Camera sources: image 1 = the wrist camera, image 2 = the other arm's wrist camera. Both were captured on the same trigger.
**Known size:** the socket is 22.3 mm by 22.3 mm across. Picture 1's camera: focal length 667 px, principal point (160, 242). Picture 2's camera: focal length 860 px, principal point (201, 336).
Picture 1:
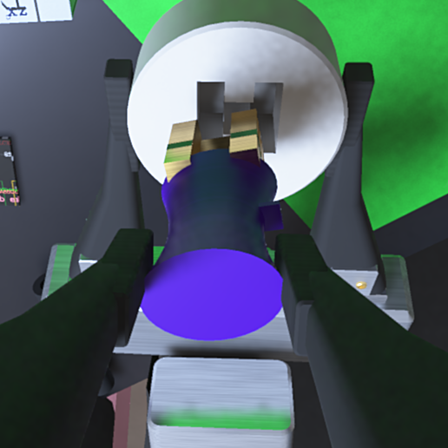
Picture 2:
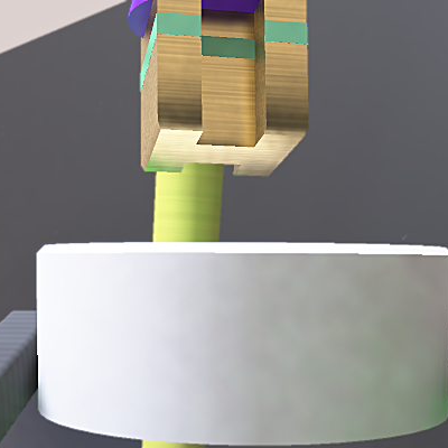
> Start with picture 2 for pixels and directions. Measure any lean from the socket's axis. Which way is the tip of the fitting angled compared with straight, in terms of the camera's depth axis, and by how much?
Toward the camera, 10.1°
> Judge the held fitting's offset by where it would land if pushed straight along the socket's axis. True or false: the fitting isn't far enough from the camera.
True
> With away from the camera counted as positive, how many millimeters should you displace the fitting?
1.2 mm
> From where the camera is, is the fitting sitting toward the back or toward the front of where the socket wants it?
front
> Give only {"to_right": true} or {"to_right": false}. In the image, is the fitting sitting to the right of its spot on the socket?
{"to_right": false}
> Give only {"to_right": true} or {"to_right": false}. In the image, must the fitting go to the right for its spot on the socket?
{"to_right": true}
